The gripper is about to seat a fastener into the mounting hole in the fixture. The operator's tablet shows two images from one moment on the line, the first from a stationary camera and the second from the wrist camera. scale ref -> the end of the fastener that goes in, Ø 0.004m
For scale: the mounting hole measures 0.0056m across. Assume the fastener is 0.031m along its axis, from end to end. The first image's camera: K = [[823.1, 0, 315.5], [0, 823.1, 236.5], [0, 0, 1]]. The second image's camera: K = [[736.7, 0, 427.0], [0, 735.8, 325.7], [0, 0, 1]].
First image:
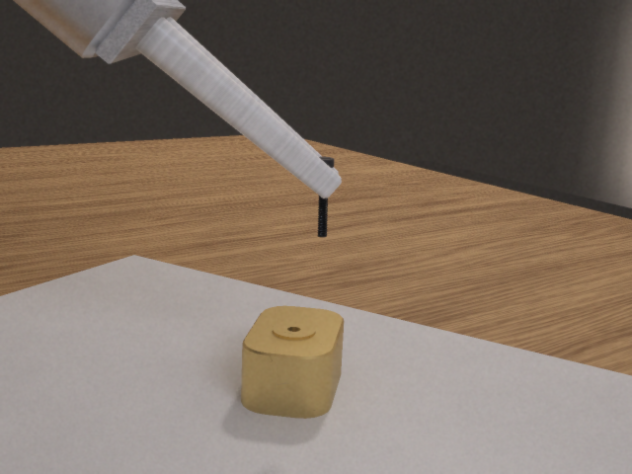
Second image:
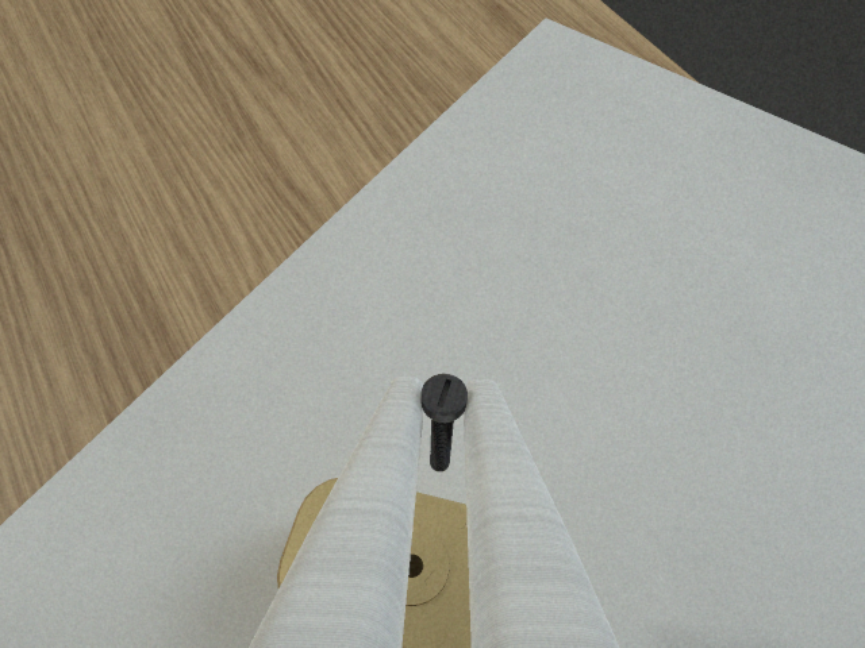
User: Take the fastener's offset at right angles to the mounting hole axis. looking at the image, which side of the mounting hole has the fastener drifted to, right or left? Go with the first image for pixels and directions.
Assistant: right
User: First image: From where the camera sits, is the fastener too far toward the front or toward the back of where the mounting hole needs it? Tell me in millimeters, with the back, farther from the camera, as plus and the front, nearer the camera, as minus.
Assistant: -5 mm
